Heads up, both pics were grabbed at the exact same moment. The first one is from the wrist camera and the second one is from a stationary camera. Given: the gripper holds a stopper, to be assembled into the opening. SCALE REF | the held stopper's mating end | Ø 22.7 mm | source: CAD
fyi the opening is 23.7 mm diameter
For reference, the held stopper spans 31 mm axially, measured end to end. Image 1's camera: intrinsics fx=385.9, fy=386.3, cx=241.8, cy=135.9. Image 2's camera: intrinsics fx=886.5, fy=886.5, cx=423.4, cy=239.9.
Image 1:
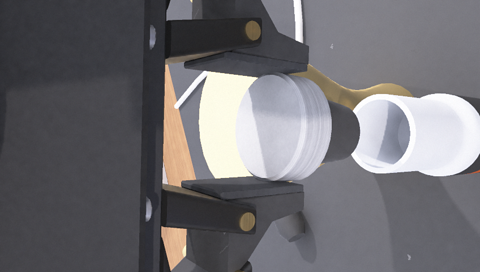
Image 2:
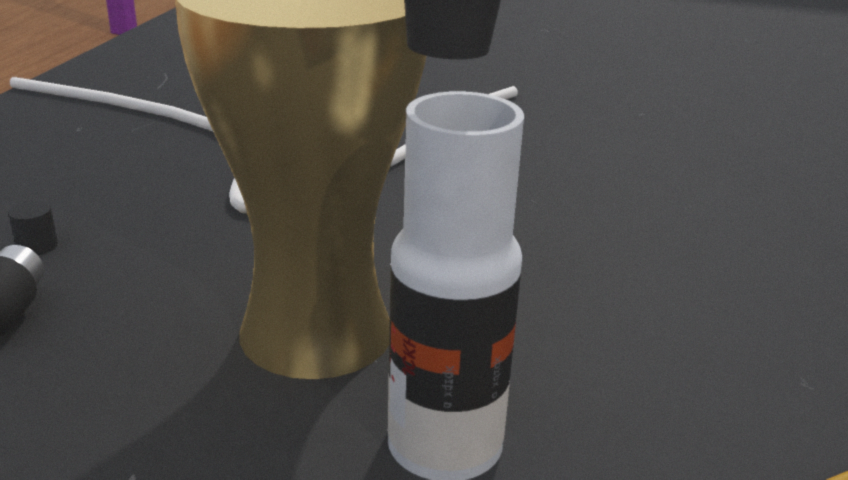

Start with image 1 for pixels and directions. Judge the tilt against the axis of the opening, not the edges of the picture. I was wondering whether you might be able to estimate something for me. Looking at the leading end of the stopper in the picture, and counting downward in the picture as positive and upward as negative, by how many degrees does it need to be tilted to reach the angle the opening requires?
-3°
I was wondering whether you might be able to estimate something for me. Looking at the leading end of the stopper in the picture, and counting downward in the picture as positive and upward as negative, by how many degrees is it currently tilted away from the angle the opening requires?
+3°
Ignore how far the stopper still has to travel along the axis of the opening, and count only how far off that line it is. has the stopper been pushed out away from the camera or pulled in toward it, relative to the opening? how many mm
pushed out away from the camera, 6.4 mm
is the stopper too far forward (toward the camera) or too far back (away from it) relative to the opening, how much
too far back, 6.4 mm
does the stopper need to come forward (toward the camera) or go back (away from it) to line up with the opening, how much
forward, 6.4 mm
